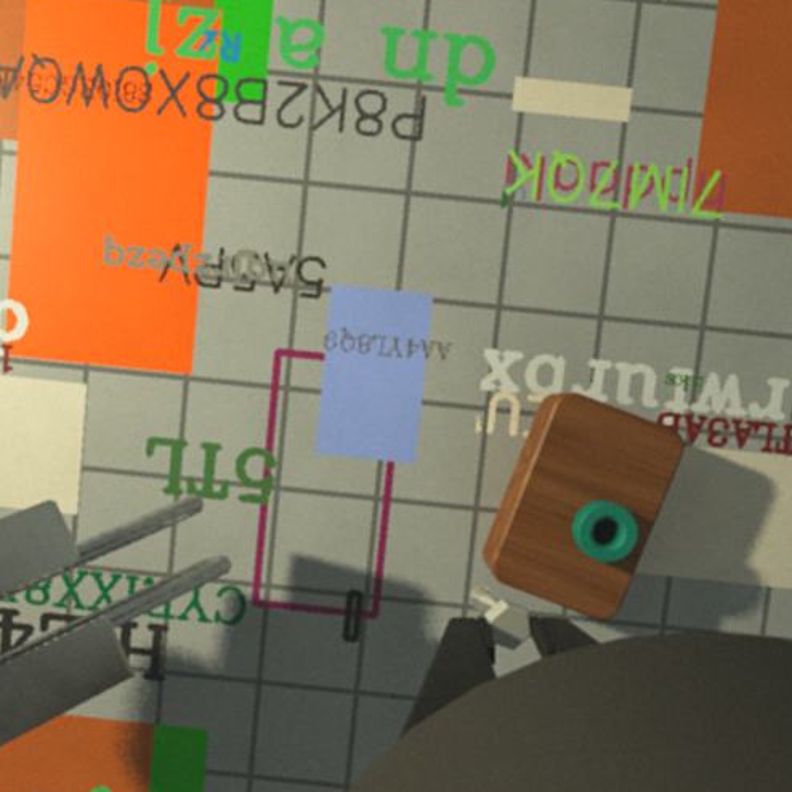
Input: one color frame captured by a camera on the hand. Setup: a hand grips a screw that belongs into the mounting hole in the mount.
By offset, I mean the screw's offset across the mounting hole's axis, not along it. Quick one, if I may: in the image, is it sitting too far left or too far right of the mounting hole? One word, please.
left

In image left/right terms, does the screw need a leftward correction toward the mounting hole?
No

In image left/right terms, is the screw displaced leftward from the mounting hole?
Yes

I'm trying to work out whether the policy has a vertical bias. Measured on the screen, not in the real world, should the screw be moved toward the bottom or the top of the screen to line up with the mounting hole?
Top

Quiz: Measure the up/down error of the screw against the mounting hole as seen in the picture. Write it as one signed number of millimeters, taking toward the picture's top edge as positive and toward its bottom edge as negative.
-15 mm

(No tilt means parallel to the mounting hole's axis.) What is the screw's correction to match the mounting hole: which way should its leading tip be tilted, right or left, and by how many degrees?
Right, 7 degrees

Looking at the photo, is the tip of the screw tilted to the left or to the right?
To the left.
